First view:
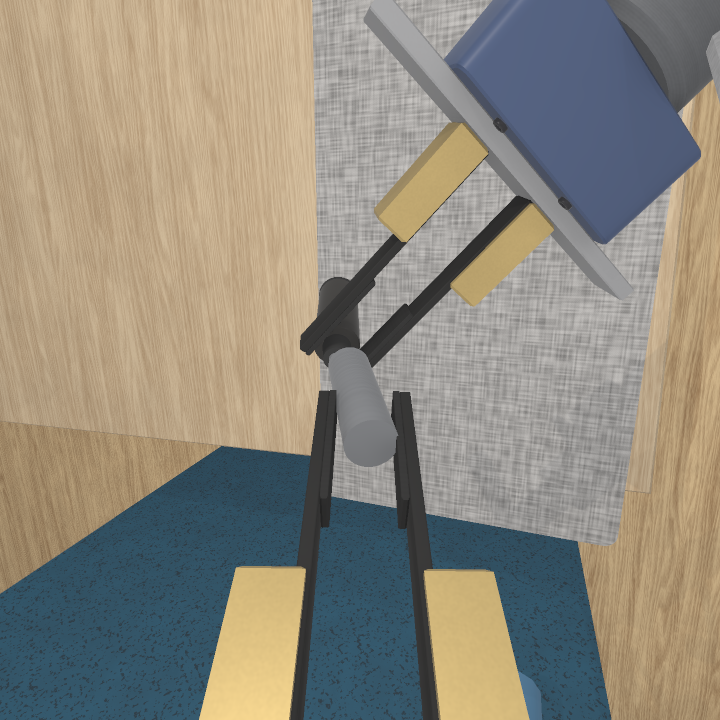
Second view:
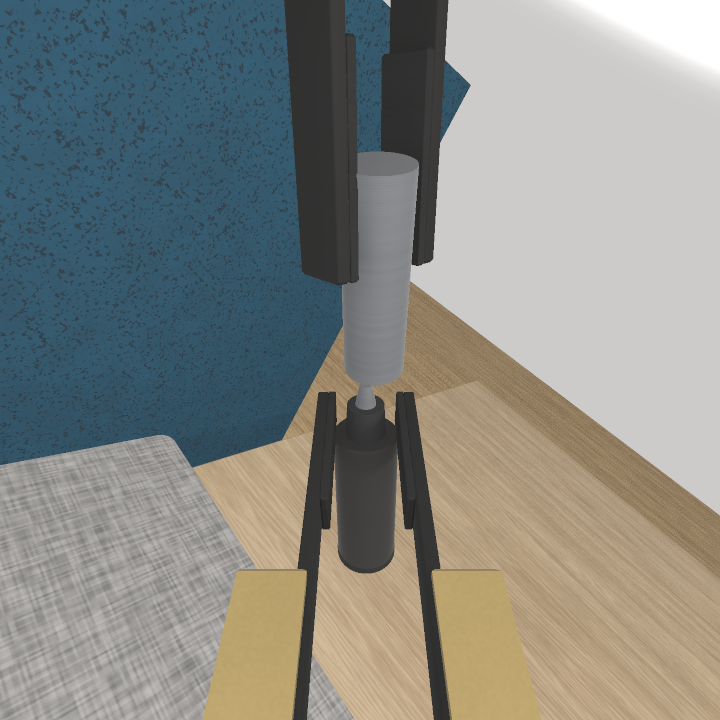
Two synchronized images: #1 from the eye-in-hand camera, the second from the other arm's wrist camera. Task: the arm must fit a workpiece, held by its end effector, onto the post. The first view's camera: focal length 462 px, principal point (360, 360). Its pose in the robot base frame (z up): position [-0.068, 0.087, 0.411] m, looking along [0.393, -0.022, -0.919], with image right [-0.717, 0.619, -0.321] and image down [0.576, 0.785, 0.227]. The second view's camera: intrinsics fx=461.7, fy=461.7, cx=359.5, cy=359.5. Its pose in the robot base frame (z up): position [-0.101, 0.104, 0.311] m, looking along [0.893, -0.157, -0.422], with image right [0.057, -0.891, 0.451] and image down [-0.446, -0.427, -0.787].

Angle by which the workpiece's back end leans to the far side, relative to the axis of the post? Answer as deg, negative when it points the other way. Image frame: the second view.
-11
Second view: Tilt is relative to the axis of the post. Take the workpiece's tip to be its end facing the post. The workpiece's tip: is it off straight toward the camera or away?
Away, by 11°.
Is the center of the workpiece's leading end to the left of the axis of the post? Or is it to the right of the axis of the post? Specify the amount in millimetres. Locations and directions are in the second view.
2.0 mm right
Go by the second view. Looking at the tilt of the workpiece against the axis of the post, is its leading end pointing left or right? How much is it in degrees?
1° left
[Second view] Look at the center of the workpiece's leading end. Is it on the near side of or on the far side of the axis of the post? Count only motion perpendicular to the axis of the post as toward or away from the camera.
near side
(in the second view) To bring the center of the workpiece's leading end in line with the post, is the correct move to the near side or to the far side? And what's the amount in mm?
9.1 mm to the far side
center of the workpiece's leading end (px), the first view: (348, 365)
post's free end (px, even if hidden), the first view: (336, 368)
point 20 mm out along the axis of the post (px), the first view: (335, 400)
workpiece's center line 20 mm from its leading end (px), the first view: (356, 393)
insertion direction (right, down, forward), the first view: [-0.03, -0.54, 0.84]
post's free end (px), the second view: (365, 384)
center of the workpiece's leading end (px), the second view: (373, 366)
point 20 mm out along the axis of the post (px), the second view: (365, 316)
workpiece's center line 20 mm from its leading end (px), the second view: (375, 296)
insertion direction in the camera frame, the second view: [0.01, 0.88, 0.48]
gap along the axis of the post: 10.7 mm
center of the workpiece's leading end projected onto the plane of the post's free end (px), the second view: (373, 403)
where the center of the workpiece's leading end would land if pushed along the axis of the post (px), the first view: (348, 350)
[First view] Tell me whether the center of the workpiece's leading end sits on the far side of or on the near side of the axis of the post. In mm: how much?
8.1 mm to the near side
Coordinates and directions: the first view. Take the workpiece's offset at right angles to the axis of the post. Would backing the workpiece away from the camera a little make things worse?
No
